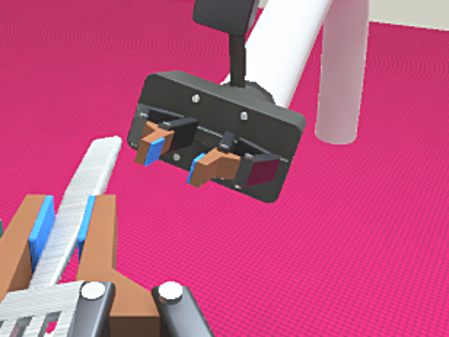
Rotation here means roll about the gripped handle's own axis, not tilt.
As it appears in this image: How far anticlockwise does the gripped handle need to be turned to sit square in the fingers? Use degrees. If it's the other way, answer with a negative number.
-10.0
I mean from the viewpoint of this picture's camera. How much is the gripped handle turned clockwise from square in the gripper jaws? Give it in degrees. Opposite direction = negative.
-10.0
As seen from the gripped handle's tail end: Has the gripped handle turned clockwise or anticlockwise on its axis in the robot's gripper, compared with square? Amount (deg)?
Anticlockwise, 10.0°
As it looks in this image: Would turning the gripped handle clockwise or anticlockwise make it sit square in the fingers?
Clockwise
